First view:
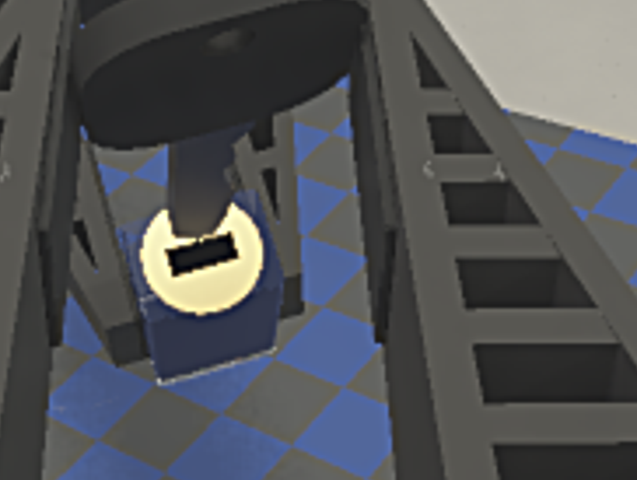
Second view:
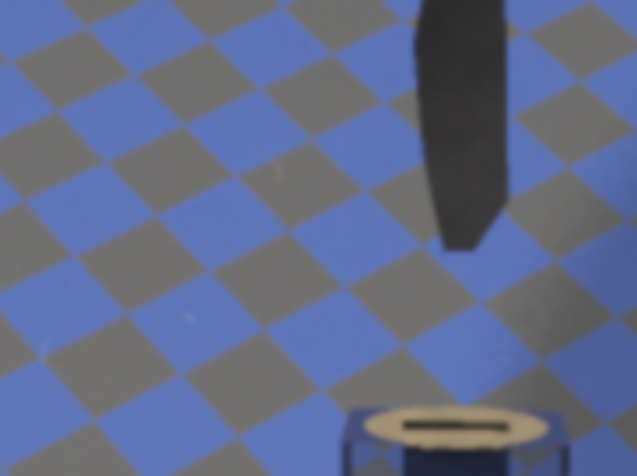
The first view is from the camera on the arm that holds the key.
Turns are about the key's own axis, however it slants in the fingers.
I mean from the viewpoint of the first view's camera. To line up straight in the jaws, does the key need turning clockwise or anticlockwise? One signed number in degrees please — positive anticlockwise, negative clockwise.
-17

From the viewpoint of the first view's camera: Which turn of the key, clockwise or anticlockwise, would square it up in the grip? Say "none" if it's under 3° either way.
Clockwise
